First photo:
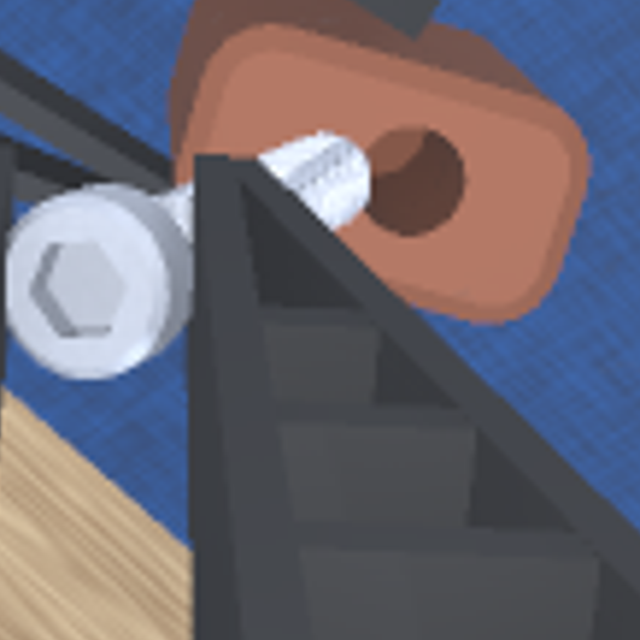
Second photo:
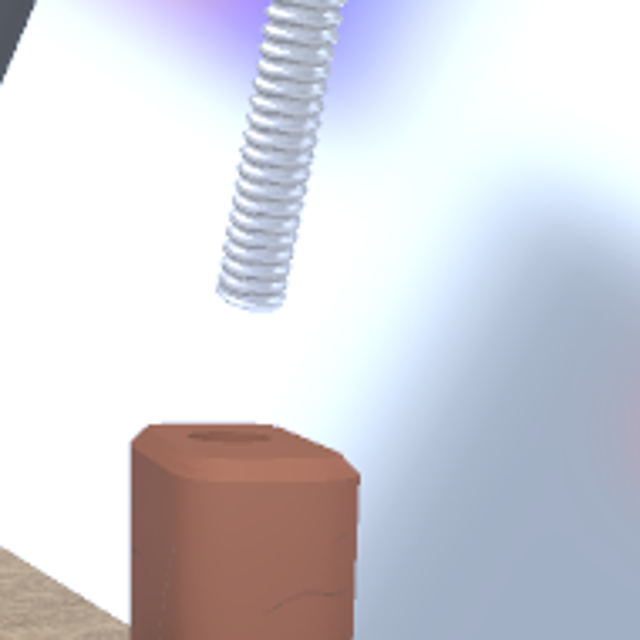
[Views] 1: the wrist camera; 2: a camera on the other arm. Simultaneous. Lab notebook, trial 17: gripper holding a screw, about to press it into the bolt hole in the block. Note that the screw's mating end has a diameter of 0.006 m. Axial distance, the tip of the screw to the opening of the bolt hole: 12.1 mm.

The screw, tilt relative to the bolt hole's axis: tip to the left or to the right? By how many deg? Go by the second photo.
left, 9°
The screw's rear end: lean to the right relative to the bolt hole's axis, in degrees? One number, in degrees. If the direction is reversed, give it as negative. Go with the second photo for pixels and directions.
9
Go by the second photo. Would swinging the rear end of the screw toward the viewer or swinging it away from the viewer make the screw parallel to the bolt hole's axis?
away
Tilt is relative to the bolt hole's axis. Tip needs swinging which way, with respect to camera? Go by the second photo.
Toward the camera.
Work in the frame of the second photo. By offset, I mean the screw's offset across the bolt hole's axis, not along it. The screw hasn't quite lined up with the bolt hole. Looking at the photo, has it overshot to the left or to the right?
It has overshot to the right.
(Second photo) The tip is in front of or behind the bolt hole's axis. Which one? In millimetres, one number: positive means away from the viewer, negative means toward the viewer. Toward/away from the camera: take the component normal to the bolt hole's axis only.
-6.7
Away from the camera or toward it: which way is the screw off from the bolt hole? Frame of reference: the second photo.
toward
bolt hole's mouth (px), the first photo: (410, 181)
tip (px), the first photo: (329, 179)
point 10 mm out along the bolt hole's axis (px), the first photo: (425, 206)
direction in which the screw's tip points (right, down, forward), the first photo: [0.35, -0.24, 0.91]
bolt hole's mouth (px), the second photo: (229, 436)
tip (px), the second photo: (249, 298)
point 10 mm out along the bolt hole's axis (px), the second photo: (231, 319)
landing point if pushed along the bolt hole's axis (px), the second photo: (246, 447)
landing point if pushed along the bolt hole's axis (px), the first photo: (316, 150)
